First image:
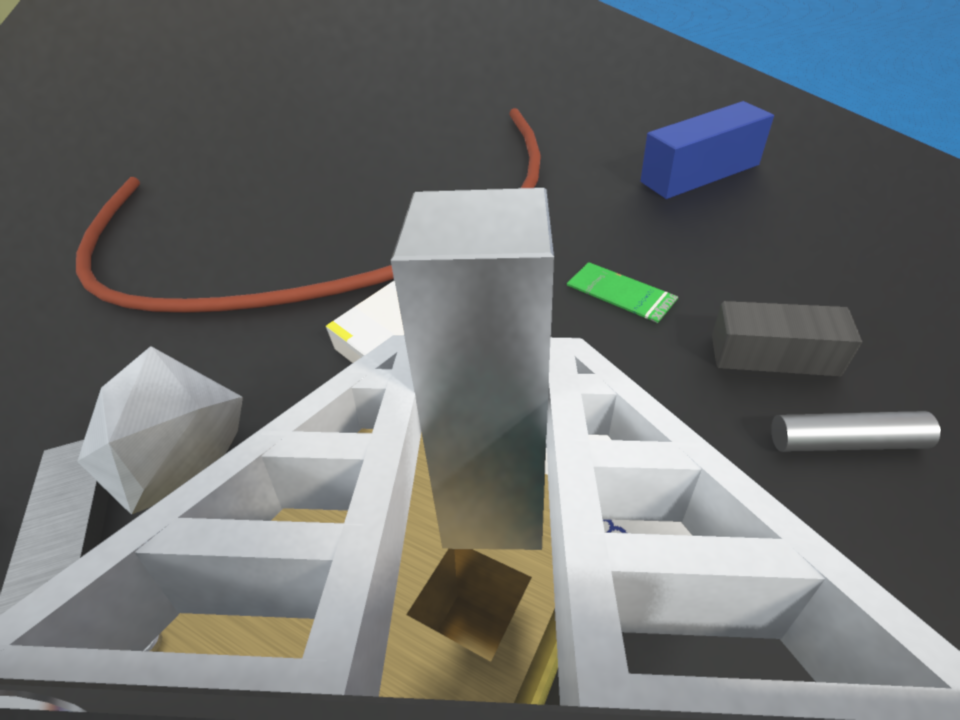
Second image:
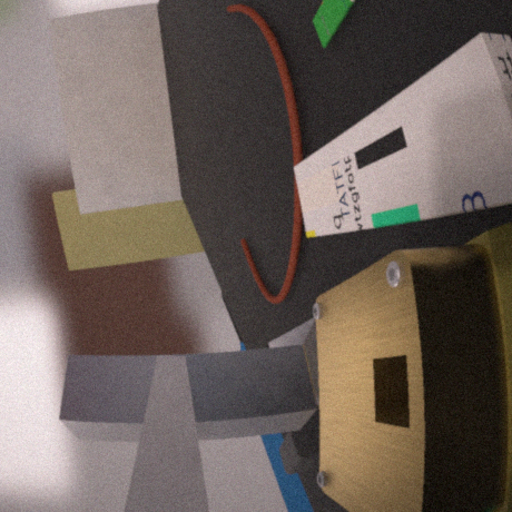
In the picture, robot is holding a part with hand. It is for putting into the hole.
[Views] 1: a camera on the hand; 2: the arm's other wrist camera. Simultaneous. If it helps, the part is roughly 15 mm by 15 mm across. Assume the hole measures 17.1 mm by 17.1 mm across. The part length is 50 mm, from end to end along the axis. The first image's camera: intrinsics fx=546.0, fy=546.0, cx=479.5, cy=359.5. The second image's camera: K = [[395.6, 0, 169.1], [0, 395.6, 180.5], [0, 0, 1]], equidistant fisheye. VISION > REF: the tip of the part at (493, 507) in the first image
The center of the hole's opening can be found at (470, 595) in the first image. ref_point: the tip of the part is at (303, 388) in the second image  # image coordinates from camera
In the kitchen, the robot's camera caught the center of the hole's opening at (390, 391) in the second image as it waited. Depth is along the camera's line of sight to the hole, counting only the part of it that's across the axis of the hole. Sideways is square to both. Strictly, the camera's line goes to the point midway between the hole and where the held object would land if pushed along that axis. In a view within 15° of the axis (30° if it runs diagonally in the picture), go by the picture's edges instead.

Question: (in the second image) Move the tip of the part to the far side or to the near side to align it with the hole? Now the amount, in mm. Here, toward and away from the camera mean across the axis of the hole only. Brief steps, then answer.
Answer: The second image: tip at (303, 388), hole at (390, 391)
The first image: tip at (493, 507), hole at (470, 595)
Let g be the gap along the axis, d the offset away from the second image's camera, and s the offset downward in the second image
s ≈ -3.7 mm
In the second image it looks 18.8 mm out along the axis: 0.87 g + 0.49 d + 0.01 s = 18.8
In the first image it looks 4.2 mm across the axis (right is positive): -0.9 d - 0.43 s = 4.2
Solving: g = 23.3 mm, d = -2.9 mm
Answer: 2.9 mm to the far side
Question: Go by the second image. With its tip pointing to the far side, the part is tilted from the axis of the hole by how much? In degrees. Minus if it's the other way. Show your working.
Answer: If it were straight, the part would be seen about 72° from end-on
It's seen about 74° from end-on
Its rear end leans 74 - 72 = 2° to the far side, so its tip points to the near side
Answer: -2
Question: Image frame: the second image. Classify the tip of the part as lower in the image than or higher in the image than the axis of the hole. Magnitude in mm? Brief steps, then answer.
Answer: Tip at (303, 388), hole at (390, 391)
Gap along the axis ≈ 23.2 mm
Pushed straight in, it lands at (394, 375)
Its miss has a component of 15.1 px toward the top of the picture
Scale that way ≈ 4.04 px/mm
Offset = 15.1 / 4.04 = 3.7 mm
Answer: 3.7 mm higher
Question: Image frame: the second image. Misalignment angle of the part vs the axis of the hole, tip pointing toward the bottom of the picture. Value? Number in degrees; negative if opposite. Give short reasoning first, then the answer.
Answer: Tip at (303, 388)
50 mm back along its center line: (72, 398)
If it were straight, that would be at (70, 389)
The difference has a component of 8.8 px toward the bottom of the picture
At about 4.4 px/mm, that's 8.8 / 4.4 = 2.0 mm
Its rear end leans asin(2.0 / 50) = 2° that way, so its tip points toward the top of the picture
Answer: -2
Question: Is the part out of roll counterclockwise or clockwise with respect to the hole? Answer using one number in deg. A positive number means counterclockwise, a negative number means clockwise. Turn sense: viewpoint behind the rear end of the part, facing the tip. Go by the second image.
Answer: 25
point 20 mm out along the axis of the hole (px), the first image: (468, 532)
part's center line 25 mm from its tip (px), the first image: (486, 396)
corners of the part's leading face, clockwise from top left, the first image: (451, 470), (538, 470), (542, 551), (442, 549)
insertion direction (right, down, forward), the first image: [0.01, 0.78, 0.63]
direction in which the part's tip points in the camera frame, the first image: [0.05, 0.76, 0.64]
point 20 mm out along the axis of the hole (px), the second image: (313, 403)
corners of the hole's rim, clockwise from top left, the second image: (372, 358), (406, 354), (409, 428), (375, 422)
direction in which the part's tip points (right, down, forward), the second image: [1.00, -0.05, -0.02]
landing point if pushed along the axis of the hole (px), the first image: (492, 583)
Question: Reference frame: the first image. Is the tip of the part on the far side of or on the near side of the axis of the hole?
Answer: far side
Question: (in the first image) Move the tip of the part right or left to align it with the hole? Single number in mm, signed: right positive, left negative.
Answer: -4.1
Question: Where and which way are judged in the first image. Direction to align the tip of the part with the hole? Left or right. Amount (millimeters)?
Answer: 4.1 mm left
